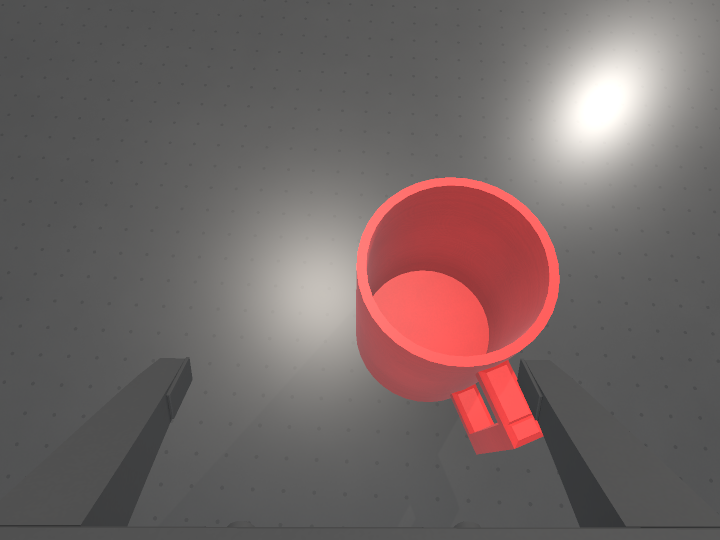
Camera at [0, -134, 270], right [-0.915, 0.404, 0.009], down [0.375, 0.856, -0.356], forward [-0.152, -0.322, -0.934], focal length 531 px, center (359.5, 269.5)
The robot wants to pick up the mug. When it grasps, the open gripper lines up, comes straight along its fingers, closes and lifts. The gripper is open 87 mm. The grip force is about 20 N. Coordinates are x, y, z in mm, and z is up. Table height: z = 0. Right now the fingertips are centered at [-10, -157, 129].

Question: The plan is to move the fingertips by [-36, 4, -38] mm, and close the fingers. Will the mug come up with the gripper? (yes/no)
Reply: no
